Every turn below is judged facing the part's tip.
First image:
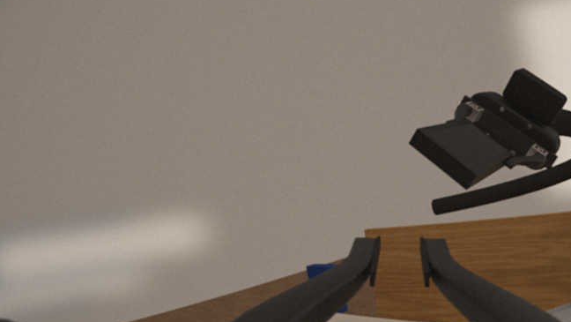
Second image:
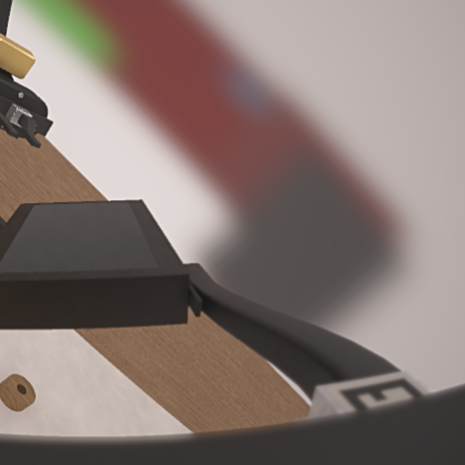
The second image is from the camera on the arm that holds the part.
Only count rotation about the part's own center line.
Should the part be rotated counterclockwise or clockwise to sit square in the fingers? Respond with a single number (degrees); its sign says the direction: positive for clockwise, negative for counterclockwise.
-3.1
